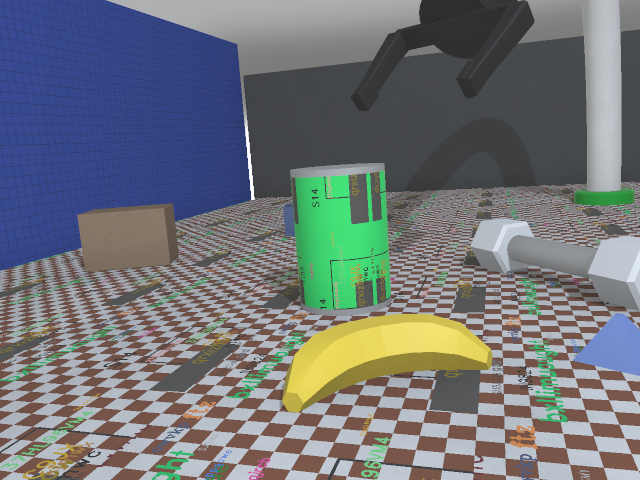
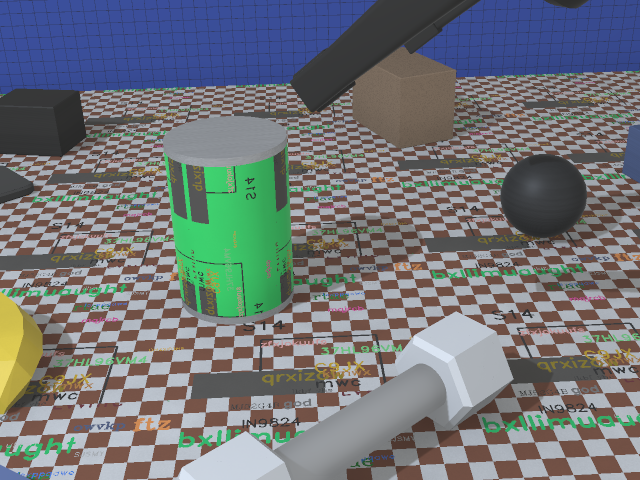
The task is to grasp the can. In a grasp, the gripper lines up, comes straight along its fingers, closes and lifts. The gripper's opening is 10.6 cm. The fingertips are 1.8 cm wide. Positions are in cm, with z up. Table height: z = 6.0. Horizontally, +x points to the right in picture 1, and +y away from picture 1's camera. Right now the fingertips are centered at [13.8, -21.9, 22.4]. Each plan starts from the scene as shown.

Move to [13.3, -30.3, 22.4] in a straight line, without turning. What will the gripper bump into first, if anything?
Nothing

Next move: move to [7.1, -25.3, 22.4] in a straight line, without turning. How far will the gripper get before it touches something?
All the way

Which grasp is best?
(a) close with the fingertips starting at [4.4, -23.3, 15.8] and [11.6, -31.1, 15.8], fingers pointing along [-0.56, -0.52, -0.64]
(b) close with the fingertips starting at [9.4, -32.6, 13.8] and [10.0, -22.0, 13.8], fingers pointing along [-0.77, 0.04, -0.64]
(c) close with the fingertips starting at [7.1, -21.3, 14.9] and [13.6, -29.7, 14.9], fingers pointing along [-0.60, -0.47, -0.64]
(a)

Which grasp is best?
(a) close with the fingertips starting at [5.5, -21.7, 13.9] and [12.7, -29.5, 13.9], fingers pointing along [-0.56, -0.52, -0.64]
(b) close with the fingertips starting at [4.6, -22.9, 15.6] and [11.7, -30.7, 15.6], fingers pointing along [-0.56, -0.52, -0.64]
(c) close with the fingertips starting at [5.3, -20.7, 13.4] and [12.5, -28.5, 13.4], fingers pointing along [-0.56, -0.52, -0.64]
(b)

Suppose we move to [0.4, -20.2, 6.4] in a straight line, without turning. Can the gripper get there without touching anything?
No.

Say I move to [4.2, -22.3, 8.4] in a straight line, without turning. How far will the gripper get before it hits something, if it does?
About 11.5 cm
